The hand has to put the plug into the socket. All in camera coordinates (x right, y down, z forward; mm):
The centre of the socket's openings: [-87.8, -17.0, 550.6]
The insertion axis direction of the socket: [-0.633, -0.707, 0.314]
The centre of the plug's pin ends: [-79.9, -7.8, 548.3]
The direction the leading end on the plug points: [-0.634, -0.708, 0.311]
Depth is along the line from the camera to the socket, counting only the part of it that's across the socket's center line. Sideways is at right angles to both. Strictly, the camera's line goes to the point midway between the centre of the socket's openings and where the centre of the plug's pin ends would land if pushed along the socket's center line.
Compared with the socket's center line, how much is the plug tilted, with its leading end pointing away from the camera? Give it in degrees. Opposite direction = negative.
-0.2

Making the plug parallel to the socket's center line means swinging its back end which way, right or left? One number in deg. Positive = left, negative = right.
0.0

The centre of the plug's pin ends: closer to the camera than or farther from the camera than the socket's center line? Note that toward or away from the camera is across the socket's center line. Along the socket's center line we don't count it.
farther
